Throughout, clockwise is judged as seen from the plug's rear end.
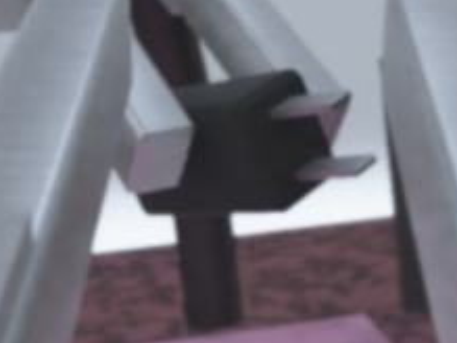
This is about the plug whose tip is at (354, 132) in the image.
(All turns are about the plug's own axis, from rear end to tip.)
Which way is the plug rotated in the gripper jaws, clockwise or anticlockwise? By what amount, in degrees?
17° clockwise
